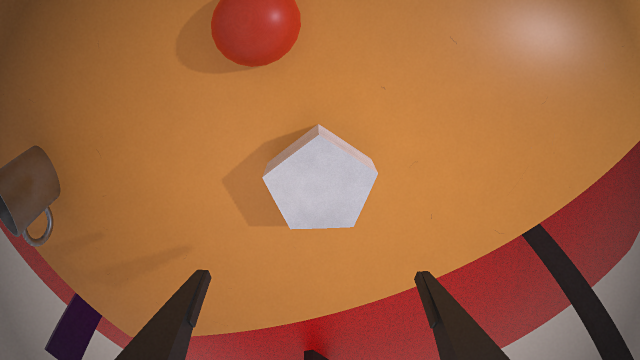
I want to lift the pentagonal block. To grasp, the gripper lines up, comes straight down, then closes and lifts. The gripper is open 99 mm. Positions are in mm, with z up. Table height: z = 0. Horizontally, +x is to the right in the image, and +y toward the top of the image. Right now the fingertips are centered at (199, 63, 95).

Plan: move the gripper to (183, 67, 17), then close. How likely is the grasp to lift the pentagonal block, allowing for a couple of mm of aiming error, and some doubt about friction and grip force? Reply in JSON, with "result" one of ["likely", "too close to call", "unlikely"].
{"result": "unlikely"}
